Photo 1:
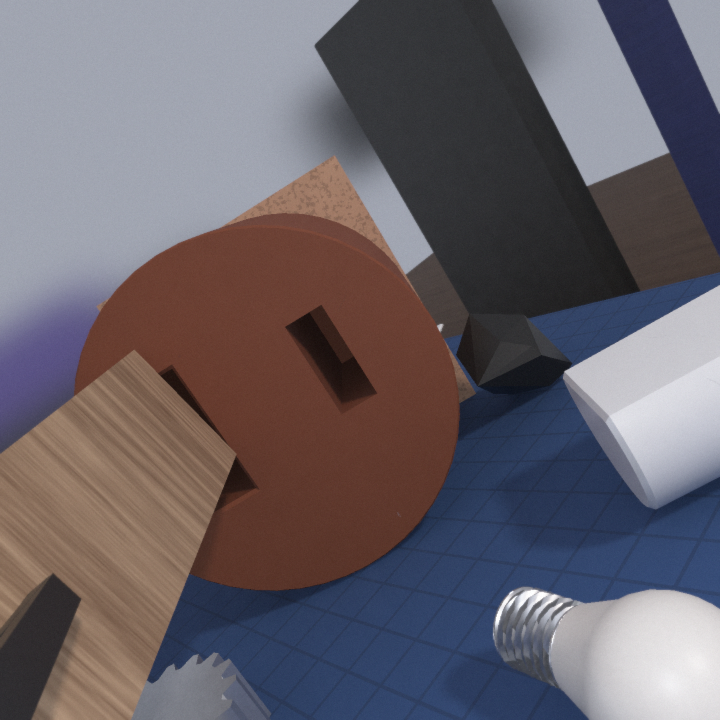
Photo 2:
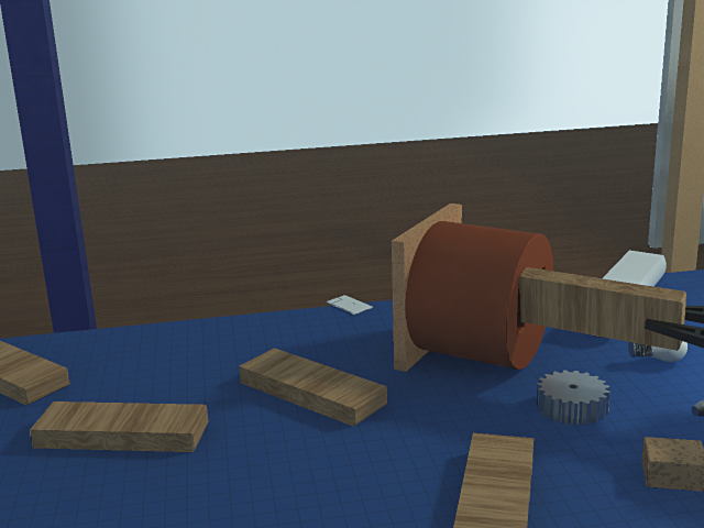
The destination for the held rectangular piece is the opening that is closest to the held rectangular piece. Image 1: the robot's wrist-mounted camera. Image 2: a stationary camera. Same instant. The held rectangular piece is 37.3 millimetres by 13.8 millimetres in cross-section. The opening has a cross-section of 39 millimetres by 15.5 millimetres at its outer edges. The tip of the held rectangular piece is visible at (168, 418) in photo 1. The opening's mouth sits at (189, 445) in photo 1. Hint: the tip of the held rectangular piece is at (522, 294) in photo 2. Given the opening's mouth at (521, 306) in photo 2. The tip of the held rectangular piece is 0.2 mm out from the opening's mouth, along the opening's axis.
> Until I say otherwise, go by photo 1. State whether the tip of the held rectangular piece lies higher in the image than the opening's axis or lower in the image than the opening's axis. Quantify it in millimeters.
7.7 mm higher
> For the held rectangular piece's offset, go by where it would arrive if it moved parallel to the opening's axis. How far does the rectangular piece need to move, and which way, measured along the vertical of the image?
7.7 mm toward the bottom
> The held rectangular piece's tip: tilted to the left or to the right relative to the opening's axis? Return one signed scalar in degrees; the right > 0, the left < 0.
0
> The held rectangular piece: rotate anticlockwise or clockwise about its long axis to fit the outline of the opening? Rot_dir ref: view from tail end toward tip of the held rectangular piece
clockwise
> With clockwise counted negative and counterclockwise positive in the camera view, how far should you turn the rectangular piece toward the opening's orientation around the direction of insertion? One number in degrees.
-9°
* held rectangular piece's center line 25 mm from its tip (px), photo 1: (140, 455)
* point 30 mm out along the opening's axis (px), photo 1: (159, 496)
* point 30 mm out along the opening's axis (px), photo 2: (562, 313)
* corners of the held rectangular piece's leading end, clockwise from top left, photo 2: (524, 268), (525, 311), (519, 319), (518, 276)
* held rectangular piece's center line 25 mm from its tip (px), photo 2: (556, 300)
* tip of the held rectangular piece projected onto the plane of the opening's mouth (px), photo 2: (521, 294)
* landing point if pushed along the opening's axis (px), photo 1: (168, 418)
